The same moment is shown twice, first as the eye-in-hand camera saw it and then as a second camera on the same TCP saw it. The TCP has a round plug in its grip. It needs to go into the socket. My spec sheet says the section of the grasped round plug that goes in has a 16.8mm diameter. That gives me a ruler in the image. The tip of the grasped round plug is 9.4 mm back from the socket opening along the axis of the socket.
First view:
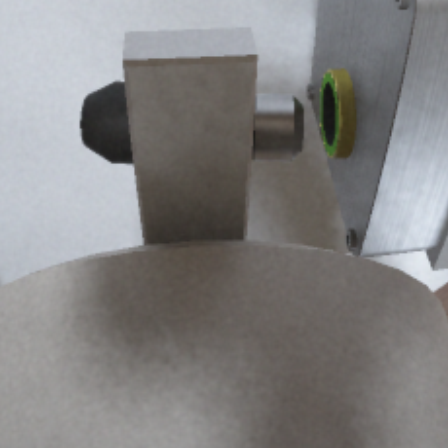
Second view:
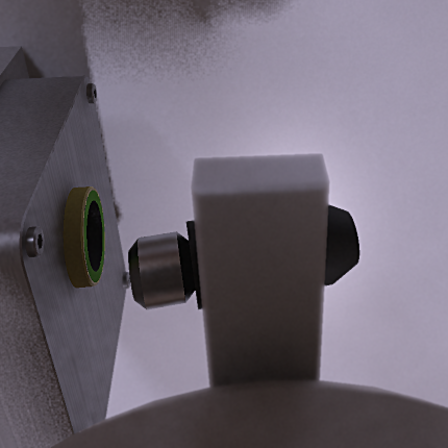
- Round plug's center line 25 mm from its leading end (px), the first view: (200, 126)
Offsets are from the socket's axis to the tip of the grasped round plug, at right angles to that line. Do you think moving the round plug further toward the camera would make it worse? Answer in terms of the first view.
Yes
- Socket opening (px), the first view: (329, 114)
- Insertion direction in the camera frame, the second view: [-0.99, 0.06, -0.09]
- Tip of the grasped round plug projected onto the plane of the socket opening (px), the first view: (338, 126)
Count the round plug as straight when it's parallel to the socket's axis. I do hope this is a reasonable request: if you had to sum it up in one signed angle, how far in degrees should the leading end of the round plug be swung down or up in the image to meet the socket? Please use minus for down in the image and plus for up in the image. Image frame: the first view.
+3°
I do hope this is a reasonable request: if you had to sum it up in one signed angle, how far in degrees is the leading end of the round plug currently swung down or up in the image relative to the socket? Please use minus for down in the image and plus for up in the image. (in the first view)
-3°
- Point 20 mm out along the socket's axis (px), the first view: (254, 117)
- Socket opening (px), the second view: (94, 235)
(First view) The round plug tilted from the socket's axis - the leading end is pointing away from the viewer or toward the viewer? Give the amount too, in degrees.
6 deg toward
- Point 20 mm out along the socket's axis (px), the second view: (177, 229)
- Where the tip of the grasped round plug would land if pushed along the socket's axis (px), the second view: (90, 278)
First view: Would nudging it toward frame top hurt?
No
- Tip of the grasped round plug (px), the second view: (132, 275)
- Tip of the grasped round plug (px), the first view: (301, 128)
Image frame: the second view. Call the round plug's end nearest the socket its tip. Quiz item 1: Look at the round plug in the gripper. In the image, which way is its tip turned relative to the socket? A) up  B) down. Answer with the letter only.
B
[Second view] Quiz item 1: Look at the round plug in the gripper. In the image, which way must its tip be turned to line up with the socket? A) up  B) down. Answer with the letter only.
A
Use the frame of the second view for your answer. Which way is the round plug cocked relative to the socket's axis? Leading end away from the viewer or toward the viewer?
Toward
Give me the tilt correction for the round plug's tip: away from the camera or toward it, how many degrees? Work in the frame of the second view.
Away from the camera, 4°
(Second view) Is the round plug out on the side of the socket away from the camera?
No
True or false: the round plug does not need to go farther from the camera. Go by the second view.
False
